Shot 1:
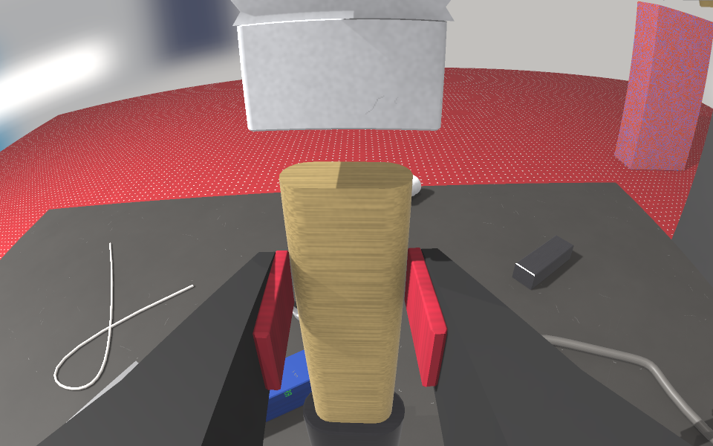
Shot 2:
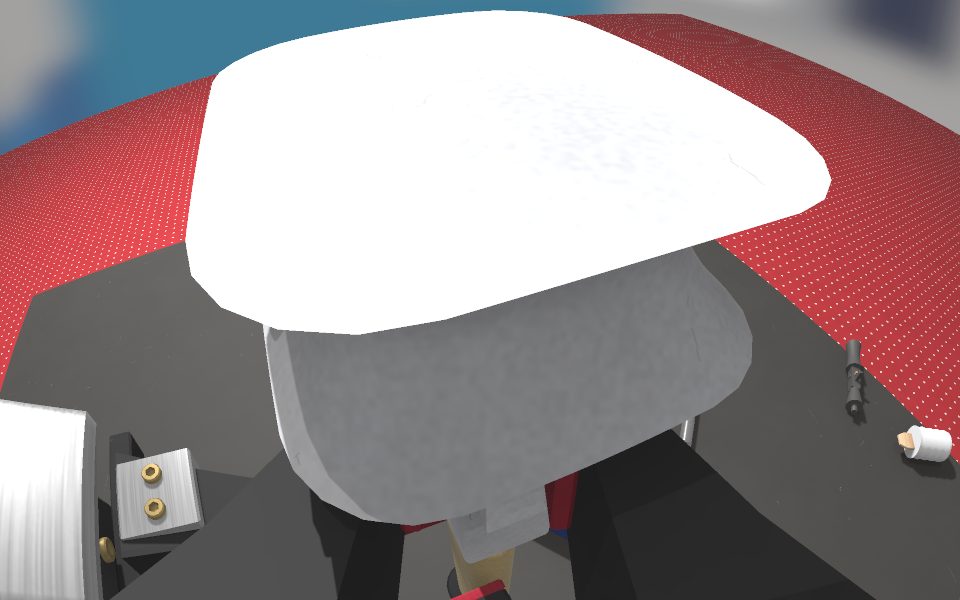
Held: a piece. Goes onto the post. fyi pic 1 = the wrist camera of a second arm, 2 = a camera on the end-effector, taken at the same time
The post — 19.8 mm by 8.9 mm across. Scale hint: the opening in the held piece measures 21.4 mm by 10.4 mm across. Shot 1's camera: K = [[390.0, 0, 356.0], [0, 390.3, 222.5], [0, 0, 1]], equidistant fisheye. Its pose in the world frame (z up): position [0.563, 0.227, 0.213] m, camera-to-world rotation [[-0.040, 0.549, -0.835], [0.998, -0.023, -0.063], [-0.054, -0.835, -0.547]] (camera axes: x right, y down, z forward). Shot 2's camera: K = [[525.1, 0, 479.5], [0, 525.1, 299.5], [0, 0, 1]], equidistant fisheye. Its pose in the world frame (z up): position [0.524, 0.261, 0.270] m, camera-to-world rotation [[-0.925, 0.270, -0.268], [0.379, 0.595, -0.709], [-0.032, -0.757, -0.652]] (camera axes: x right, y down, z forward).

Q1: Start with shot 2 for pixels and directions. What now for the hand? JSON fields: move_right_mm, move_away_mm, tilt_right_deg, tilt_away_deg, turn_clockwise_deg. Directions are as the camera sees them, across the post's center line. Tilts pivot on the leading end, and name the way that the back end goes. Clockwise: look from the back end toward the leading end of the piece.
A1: {"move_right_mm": -0.3, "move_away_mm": 0.2, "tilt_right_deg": 0, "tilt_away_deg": 0, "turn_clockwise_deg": 0}

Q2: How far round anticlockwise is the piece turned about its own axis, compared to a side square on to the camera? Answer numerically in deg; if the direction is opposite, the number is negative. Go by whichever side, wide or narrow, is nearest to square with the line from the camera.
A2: 20

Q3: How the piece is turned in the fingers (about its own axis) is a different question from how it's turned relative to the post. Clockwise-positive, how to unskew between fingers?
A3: +22°

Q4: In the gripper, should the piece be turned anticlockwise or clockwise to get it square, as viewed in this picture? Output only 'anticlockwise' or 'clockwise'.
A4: clockwise

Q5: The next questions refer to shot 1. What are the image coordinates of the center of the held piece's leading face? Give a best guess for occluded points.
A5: (345, 114)

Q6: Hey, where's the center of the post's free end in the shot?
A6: (345, 174)

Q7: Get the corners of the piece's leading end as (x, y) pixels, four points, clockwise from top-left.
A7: (271, 103), (427, 102), (441, 131), (246, 132)

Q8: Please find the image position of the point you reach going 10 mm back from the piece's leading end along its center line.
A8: (344, 42)

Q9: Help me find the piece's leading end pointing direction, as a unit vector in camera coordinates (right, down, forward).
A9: [0.01, 0.84, 0.55]

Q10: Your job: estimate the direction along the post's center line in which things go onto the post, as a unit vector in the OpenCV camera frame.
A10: [0.01, 0.84, 0.55]

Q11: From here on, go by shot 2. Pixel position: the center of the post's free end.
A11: (477, 506)

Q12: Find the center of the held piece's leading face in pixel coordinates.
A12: (478, 483)

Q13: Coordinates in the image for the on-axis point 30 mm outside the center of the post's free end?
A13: (473, 406)

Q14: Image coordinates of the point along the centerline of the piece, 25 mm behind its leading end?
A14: (474, 387)

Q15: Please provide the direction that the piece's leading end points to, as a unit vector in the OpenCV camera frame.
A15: [0.02, 0.73, 0.68]

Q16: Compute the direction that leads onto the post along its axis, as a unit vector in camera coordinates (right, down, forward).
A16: [0.01, 0.73, 0.68]

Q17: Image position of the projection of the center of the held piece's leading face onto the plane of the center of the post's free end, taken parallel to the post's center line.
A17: (479, 507)

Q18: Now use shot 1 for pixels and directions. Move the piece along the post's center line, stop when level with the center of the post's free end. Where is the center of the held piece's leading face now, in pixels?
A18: (347, 173)
